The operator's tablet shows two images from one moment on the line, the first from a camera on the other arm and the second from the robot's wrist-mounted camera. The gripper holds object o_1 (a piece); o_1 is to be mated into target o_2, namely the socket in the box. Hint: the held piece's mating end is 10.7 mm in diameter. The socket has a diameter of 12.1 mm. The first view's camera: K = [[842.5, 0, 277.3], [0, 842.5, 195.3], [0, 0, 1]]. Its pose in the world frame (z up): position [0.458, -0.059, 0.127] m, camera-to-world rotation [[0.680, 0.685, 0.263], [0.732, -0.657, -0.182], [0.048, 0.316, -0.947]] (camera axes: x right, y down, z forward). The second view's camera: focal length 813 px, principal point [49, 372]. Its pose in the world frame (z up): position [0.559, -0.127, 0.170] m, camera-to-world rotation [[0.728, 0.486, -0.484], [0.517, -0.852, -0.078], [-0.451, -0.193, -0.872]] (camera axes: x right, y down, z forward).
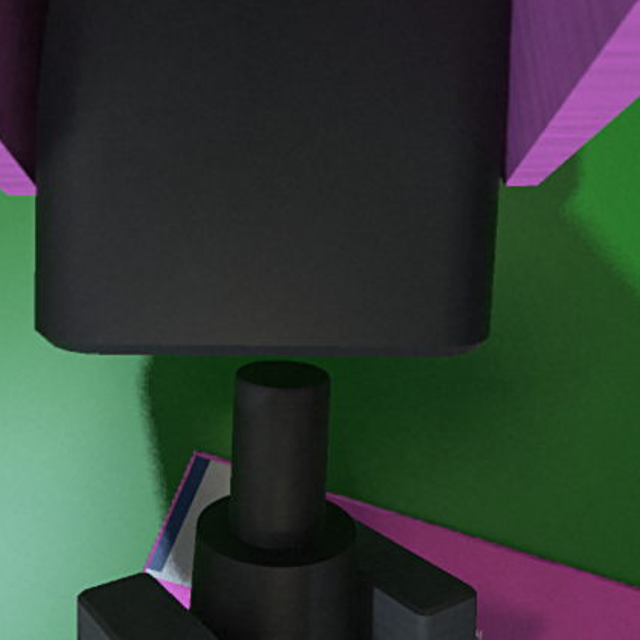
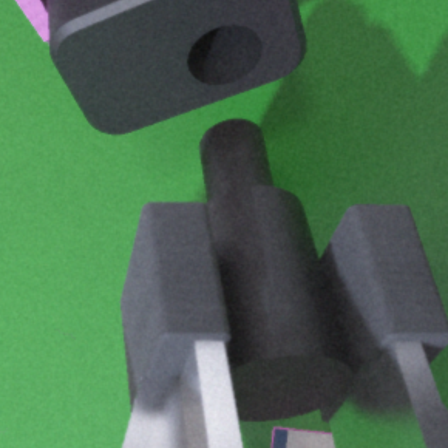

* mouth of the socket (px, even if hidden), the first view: [323, 310]
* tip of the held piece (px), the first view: [282, 373]
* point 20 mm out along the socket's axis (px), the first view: [314, 504]
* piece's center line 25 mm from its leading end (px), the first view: [274, 588]
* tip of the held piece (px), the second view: [230, 140]
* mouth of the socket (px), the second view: [224, 56]
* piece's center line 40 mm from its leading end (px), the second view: [268, 347]
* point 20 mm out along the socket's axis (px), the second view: [242, 148]
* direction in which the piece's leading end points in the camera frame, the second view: [-0.03, -0.88, 0.47]
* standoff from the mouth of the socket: 9.3 mm
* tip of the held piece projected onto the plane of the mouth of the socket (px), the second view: [223, 100]
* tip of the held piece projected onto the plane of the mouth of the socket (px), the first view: [285, 290]
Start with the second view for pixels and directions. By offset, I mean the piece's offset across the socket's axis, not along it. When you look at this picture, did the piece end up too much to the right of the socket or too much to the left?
left
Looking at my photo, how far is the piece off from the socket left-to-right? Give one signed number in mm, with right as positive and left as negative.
-1.5 mm
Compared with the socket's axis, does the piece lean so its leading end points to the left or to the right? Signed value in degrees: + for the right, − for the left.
0.0
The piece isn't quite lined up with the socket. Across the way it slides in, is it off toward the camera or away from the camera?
away
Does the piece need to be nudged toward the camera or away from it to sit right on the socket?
Toward it
